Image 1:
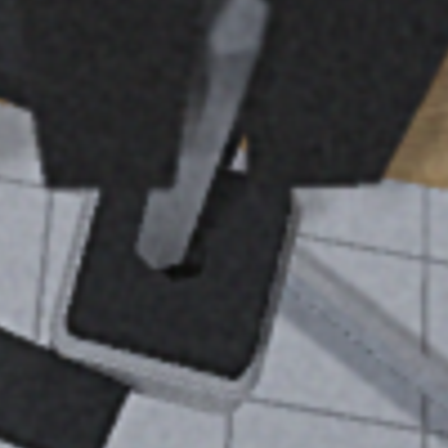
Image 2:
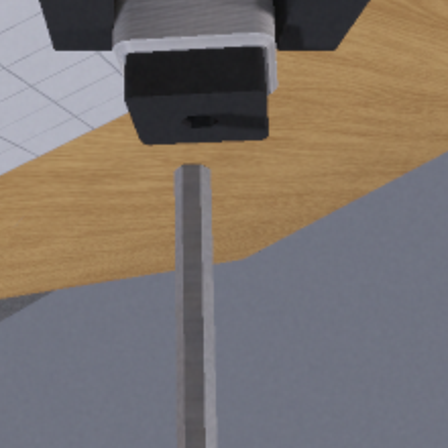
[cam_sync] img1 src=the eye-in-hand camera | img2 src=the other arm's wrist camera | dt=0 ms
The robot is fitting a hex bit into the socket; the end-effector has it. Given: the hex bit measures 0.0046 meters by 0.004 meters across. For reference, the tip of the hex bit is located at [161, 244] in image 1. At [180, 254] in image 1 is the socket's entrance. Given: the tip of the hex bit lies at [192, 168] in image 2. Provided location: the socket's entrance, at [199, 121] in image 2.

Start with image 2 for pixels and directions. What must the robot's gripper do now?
Shift the hex bit 1.0 mm right and 1.8 mm to the far side. Then slide it straight in.
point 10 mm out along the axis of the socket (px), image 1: [187, 234]
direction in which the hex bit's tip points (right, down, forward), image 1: [0.01, 0.17, 0.99]
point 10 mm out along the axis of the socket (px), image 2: [201, 195]
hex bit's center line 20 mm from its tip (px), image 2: [195, 328]
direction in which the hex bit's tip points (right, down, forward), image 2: [0.01, -0.92, 0.40]
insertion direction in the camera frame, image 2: [0.01, -0.92, 0.40]
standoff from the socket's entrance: 6.9 mm
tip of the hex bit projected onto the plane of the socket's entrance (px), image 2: [191, 116]
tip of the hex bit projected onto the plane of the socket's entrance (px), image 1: [157, 258]
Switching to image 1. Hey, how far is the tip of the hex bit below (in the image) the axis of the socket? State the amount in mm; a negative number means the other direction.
0.3
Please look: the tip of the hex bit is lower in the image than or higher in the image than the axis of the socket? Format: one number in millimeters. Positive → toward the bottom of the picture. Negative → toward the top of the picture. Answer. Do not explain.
0.3
